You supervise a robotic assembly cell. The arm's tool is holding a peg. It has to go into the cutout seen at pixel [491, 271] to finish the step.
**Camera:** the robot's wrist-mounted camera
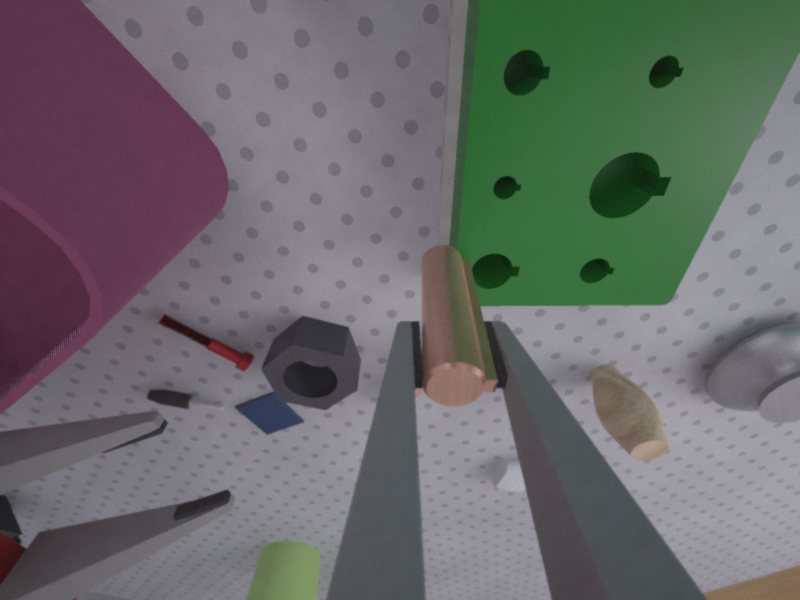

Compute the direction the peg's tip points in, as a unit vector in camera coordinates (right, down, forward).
[0.04, -0.57, 0.82]

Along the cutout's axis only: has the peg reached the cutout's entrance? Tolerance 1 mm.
Yes

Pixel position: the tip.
(441, 261)

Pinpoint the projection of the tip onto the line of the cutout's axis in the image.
(492, 272)

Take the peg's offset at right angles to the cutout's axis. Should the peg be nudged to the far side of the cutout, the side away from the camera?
Yes

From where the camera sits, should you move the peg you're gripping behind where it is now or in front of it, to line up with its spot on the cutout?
Behind

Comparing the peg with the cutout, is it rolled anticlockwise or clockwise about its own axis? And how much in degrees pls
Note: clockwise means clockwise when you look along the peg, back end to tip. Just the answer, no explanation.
0 degrees

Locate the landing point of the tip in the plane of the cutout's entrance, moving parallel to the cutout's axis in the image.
(441, 261)

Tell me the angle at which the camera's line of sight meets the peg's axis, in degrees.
29 degrees
